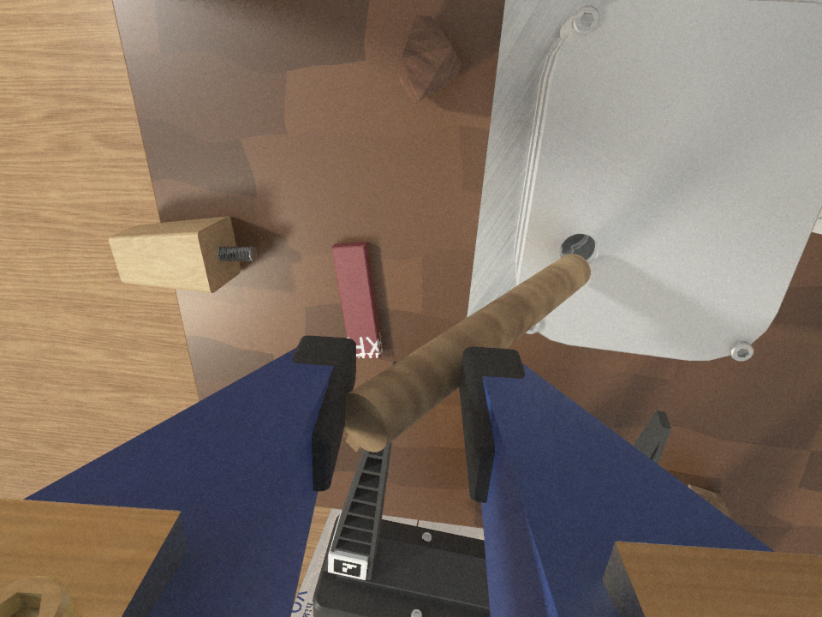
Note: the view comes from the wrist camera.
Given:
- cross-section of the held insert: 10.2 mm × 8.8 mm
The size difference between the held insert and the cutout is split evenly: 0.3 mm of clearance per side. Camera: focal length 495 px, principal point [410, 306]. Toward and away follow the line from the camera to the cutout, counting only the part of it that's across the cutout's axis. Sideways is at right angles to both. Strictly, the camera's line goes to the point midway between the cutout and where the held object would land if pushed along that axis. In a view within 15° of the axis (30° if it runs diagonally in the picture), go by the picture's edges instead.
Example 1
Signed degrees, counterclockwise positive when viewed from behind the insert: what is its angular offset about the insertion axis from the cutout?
-21.1
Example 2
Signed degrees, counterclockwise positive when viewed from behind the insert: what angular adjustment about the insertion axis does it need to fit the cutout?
+21.1
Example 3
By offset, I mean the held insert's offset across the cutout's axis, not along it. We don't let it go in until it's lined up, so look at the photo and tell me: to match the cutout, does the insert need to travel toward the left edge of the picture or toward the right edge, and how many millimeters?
Toward the right edge, 3 mm
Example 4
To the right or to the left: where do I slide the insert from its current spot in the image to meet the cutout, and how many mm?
To the right, 3 mm
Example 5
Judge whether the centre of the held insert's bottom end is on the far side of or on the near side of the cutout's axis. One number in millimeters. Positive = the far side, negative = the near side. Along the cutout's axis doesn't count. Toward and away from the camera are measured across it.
1
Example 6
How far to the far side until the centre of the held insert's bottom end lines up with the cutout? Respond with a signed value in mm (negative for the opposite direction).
-1
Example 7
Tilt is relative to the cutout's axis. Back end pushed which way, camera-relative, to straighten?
Away from the camera.
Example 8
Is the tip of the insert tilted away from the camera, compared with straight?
Yes
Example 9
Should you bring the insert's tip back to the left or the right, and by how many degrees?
The left, 24.1°
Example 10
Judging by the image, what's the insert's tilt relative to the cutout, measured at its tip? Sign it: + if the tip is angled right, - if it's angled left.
24.1°
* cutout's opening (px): [578, 251]
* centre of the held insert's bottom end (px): [573, 271]
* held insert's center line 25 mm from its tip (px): [529, 302]
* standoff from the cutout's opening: 9 mm
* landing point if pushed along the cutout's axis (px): [568, 258]
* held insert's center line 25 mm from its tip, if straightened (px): [589, 314]
